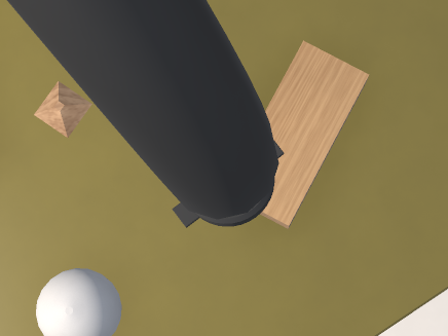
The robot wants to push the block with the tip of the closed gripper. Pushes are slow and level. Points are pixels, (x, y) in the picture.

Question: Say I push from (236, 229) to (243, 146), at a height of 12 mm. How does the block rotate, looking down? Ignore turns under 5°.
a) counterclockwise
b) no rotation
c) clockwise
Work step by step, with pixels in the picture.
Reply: In the picture, it goes mostly up.
The center of mass is at (295, 135).
The push's line passes left of the center of mass.
Pushing up, left of the center of mass, turns it clockwise.
Answer: c
